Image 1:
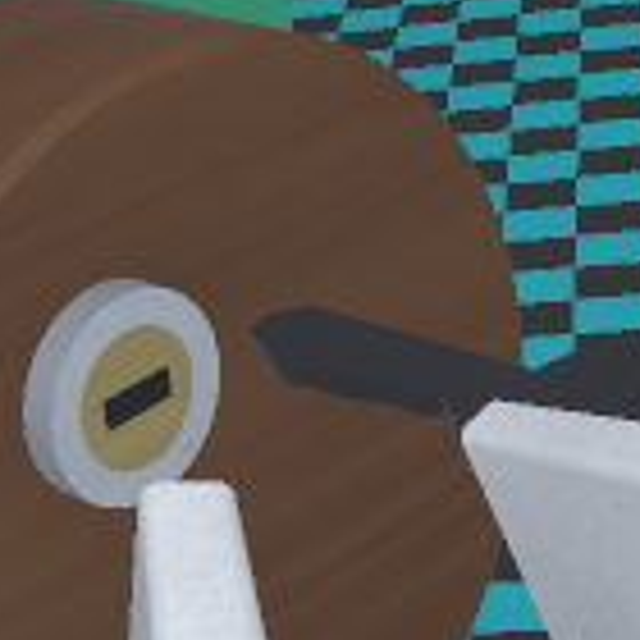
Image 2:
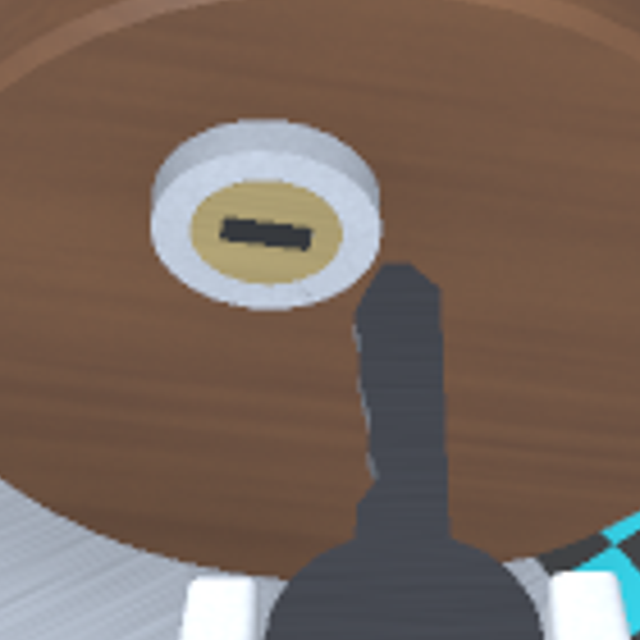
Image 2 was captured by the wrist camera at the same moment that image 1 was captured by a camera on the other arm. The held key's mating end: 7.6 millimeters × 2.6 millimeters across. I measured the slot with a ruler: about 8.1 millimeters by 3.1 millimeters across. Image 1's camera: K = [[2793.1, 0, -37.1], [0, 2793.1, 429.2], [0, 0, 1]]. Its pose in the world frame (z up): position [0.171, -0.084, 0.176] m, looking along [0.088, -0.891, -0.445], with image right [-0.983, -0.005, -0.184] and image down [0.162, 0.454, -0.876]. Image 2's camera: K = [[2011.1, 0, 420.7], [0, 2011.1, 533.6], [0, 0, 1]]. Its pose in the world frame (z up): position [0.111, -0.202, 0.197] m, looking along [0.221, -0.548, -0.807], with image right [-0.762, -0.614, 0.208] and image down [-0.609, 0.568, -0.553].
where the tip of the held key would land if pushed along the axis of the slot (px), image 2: (395, 227)
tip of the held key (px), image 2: (396, 273)
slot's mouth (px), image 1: (137, 398)
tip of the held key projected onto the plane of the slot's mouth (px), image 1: (220, 320)
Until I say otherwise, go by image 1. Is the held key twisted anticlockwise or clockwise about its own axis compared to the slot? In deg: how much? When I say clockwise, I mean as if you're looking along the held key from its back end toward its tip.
anticlockwise, 12 degrees
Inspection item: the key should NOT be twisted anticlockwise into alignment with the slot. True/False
True
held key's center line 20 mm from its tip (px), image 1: (431, 385)
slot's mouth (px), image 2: (266, 233)
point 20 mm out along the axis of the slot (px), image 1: (298, 454)
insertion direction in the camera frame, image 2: [-0.02, -0.83, 0.56]
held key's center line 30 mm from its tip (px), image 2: (402, 560)
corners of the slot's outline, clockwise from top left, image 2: (223, 215), (314, 227), (308, 251), (218, 239)
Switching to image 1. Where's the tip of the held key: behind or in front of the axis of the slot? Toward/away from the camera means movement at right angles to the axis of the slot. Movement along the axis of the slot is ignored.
behind
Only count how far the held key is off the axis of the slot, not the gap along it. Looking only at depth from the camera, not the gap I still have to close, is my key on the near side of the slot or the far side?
It's on the far side.
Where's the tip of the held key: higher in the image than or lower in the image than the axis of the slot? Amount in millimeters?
higher, 9 mm
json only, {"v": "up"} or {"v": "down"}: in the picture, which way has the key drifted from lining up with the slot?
{"v": "up"}
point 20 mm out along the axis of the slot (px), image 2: (261, 412)
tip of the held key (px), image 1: (262, 333)
